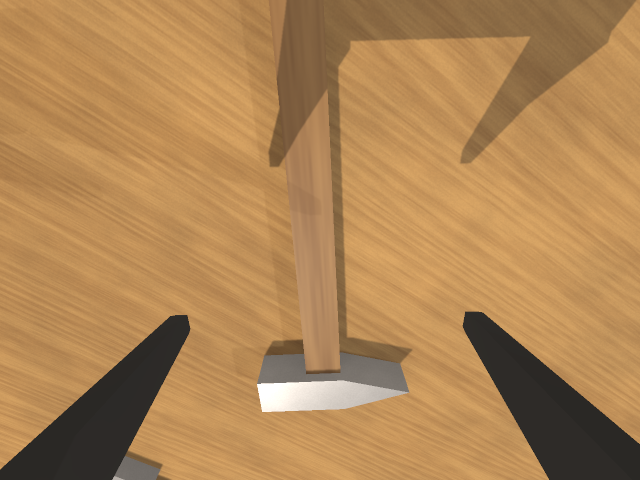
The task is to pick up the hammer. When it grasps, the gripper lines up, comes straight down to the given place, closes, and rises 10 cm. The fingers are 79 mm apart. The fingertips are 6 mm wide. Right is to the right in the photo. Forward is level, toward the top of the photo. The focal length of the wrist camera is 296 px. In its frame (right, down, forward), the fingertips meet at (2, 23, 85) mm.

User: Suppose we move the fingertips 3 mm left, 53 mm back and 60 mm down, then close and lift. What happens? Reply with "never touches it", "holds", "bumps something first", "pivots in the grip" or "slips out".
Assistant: holds
